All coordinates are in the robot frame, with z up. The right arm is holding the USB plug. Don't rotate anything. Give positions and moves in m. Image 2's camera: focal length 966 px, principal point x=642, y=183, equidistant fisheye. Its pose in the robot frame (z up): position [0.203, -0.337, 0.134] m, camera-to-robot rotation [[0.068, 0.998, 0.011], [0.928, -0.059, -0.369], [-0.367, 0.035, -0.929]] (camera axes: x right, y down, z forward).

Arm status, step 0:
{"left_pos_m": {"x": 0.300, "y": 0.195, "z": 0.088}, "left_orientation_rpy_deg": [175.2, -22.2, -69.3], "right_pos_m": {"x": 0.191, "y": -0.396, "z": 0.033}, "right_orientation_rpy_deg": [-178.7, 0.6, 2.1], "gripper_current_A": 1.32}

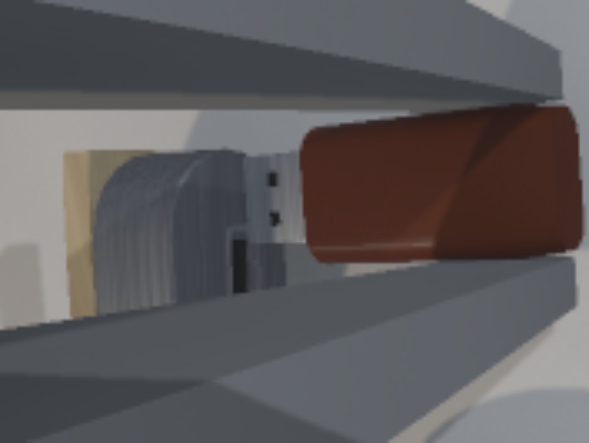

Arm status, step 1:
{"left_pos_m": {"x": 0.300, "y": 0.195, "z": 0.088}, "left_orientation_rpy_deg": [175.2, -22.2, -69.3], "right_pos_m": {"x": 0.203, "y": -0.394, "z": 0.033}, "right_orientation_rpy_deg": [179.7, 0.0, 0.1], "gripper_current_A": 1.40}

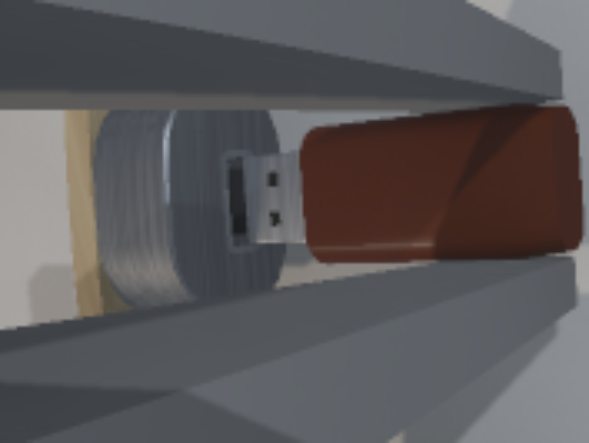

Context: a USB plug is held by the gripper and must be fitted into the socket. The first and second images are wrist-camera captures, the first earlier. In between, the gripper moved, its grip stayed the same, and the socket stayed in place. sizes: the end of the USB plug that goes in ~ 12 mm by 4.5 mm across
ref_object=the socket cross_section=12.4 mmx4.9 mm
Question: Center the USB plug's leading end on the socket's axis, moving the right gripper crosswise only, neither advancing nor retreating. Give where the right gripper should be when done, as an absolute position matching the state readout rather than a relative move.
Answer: {"x": 0.203, "y": -0.394, "z": 0.033}
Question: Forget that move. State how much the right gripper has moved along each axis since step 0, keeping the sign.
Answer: {"x": 0.012, "y": 0.002, "z": 0.000}
